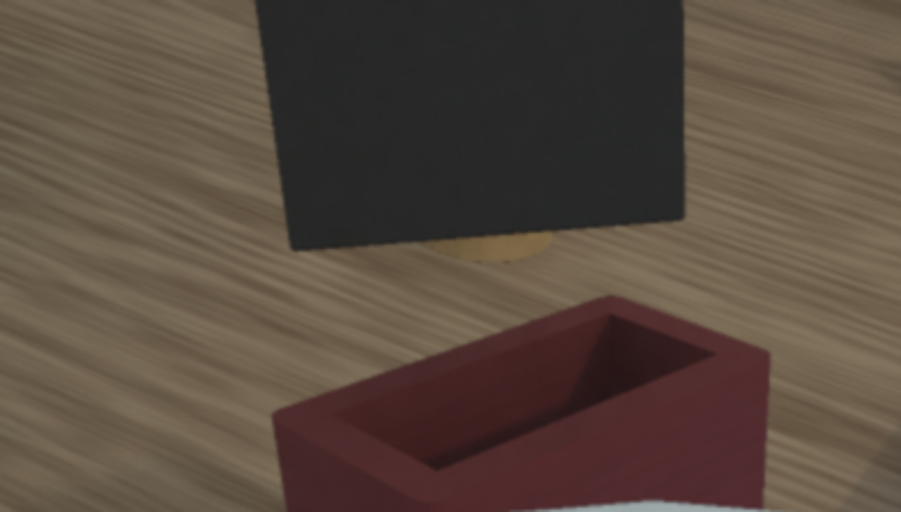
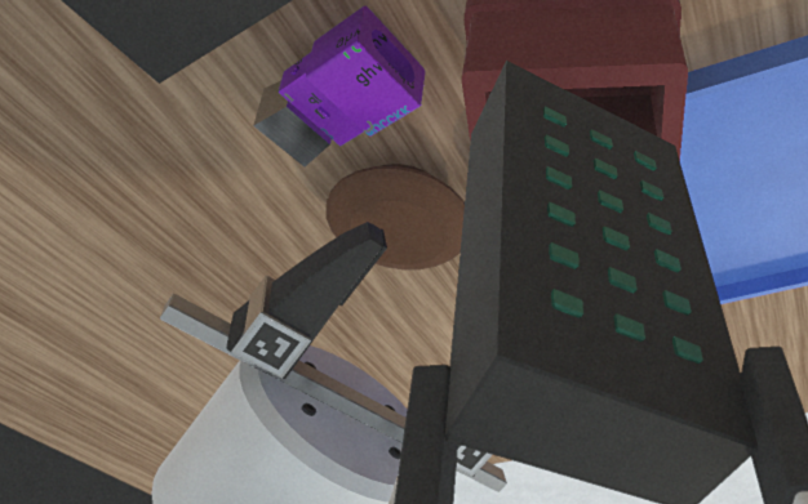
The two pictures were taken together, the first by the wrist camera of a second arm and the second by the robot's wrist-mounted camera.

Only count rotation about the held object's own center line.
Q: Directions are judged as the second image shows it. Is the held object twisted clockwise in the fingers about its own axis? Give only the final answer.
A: Yes
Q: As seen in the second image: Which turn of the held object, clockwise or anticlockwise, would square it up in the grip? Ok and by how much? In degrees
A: Anticlockwise, 30 degrees
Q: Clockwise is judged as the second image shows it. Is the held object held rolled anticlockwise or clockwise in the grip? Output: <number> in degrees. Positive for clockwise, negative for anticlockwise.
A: 30
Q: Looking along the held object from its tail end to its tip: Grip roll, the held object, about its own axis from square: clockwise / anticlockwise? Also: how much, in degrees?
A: Clockwise, 30 degrees
